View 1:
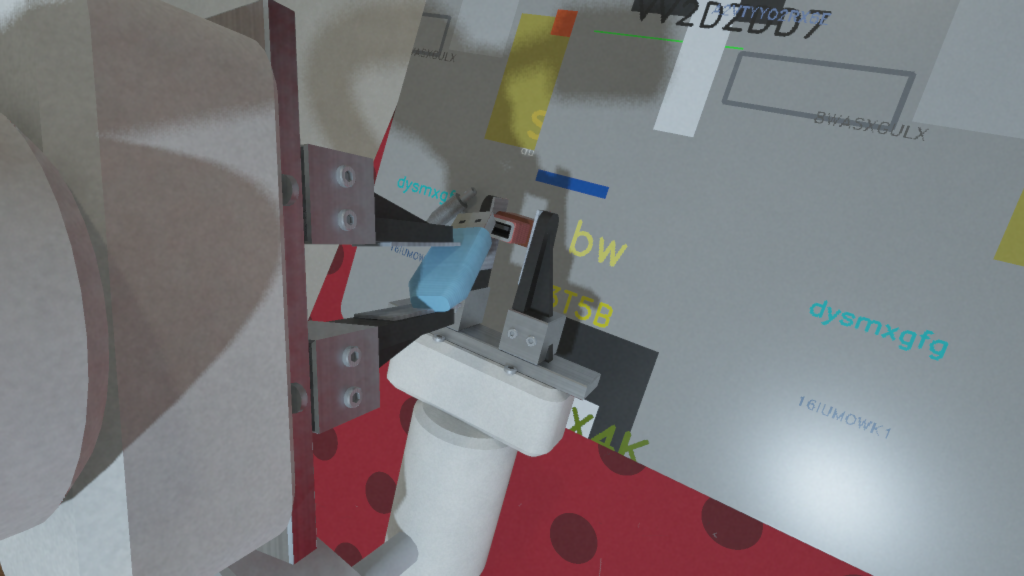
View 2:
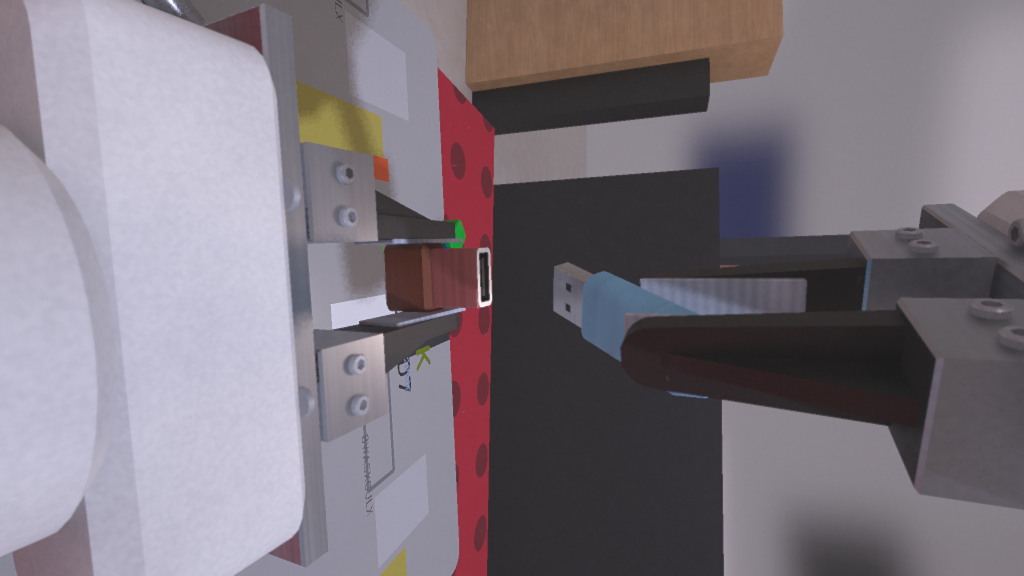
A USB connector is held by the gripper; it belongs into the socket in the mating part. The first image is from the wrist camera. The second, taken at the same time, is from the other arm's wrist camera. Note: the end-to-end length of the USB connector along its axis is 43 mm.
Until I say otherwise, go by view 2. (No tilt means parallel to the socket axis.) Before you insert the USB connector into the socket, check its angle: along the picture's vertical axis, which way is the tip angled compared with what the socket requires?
Up
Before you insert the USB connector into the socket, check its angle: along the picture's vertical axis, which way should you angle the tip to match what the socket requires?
Down
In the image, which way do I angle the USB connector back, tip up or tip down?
Tip down
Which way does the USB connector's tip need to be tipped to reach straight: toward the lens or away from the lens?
Toward the lens, by 29°.
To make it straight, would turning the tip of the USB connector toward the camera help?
Yes
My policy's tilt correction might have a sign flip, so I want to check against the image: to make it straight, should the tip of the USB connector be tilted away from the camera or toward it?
The tip should be tilted toward the camera.
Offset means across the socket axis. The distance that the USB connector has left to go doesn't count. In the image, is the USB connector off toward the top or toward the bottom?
Bottom
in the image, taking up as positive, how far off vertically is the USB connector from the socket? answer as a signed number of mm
-2.3 mm
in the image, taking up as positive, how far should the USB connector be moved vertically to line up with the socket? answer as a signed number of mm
+2.3 mm
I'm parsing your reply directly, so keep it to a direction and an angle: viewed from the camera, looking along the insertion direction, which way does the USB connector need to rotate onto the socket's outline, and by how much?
clockwise 17°
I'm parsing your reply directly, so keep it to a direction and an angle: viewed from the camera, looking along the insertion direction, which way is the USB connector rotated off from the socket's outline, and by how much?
counterclockwise 17°
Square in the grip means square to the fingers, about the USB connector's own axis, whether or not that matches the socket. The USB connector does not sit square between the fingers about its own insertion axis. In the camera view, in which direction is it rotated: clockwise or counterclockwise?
Counterclockwise
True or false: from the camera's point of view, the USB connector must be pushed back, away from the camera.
False
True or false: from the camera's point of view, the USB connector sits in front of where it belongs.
False
